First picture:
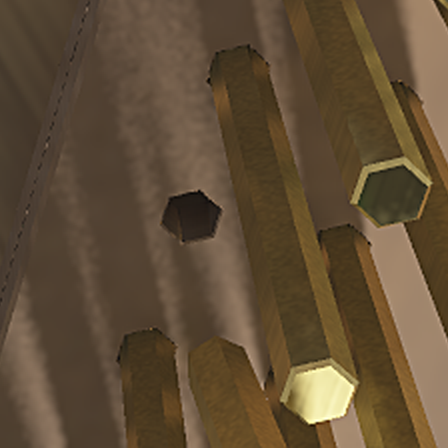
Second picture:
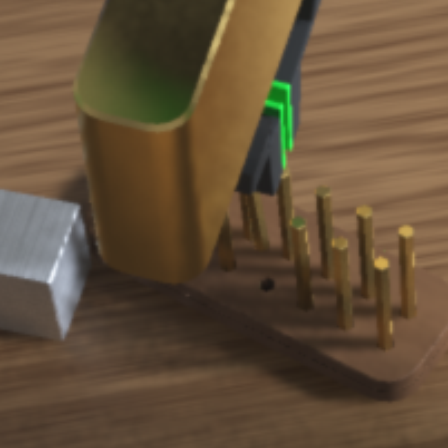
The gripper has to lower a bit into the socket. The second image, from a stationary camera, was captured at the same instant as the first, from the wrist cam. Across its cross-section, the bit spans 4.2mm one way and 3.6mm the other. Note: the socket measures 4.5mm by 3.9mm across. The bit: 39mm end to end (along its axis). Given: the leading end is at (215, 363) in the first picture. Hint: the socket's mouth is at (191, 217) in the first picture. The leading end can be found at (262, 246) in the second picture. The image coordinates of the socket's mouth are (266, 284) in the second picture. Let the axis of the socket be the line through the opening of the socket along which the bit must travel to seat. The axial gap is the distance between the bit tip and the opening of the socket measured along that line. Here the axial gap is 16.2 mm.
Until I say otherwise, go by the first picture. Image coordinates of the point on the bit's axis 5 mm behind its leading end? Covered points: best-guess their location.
(233, 409)
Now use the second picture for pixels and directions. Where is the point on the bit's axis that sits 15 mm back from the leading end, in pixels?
(254, 203)
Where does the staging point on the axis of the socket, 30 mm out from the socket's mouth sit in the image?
(258, 211)
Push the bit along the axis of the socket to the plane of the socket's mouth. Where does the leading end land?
(266, 284)
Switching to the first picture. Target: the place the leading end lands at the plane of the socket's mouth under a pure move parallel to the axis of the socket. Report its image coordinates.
(191, 217)
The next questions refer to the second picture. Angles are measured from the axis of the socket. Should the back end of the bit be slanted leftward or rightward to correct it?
It should be slanted rightward.
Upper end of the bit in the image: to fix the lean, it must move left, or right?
right
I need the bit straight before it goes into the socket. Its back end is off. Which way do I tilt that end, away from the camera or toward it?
Toward the camera.
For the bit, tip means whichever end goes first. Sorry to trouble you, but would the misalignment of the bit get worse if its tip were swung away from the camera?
No
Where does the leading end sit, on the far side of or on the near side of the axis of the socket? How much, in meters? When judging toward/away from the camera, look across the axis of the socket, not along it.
0.000 m
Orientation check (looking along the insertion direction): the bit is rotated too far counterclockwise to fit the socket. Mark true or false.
True
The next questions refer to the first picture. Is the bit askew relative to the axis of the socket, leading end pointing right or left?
left
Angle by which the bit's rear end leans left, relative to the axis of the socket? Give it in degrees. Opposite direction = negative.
-7
